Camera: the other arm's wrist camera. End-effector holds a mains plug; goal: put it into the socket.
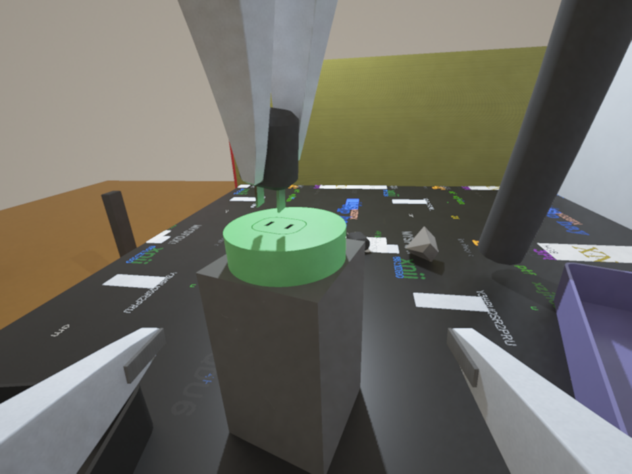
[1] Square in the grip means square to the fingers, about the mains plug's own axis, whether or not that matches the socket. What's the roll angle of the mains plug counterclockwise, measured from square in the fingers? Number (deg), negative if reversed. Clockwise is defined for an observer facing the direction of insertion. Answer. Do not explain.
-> +8
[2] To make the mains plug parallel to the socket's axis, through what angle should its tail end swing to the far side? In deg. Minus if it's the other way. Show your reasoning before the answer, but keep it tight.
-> If it were straight, the mains plug would be seen about 73° from end-on
It's seen about 60° from end-on
Its tail end leans 73 - 60 = 13° to the near side, so its tip points to the far side
So: +13
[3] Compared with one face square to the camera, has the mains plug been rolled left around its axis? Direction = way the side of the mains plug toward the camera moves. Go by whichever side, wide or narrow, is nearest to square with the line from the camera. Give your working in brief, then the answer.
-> Across its tip, its midline runs from [259, 204] to [282, 210]
Square to the camera, that would run from [257, 208] to [284, 207]
So it's rolled about 31° left
So: yes
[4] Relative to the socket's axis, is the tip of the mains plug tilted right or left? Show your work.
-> Tip at [270, 207]
30 mm back along its center line: [268, 152]
If it were straight, that would be at [265, 149]
The difference has a component of 2.8 px right
At about 2.09 px/mm, that's 2.8 / 2.09 = 1.3 mm
Its tail end leans asin(1.3 / 30) = 2° that way, so its tip points left
So: left
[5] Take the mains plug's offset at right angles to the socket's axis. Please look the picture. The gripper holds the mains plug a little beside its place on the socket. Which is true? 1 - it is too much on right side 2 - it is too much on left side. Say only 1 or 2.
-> 2
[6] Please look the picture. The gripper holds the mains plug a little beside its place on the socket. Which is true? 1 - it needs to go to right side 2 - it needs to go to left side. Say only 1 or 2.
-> 1
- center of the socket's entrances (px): [279, 225]
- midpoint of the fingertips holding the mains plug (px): [273, 171]
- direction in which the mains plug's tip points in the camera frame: [-0.05, 0.82, 0.57]
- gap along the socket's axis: 11.2 mm
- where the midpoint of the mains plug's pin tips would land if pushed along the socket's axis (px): [272, 227]
